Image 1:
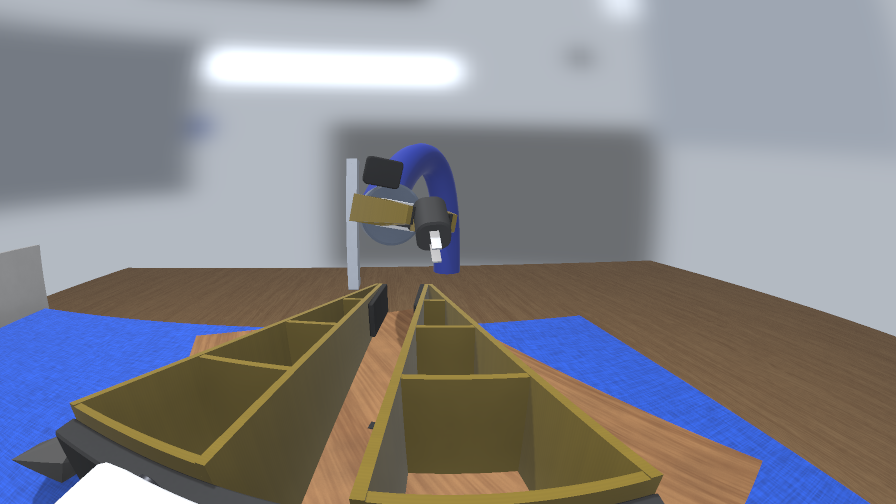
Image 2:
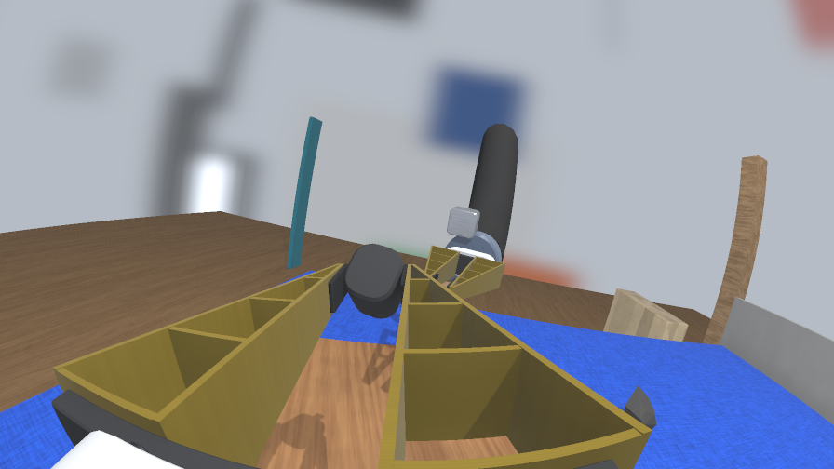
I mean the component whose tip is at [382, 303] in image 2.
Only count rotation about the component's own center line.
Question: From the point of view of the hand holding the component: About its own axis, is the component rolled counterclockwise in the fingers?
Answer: no
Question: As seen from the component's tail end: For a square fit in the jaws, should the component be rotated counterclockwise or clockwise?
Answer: counterclockwise
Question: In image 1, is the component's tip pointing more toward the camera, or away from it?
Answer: toward
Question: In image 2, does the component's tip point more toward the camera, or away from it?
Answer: away
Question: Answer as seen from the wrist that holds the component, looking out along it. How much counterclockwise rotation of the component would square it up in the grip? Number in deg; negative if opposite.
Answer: +19
